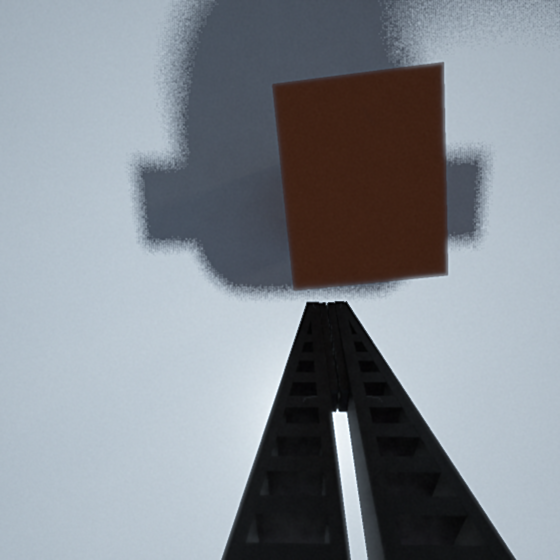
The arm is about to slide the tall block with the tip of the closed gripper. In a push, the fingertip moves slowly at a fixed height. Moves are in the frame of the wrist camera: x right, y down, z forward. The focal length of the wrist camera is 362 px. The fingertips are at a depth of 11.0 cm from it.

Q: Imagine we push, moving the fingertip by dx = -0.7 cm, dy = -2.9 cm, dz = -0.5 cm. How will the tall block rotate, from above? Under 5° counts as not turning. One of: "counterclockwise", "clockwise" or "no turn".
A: clockwise
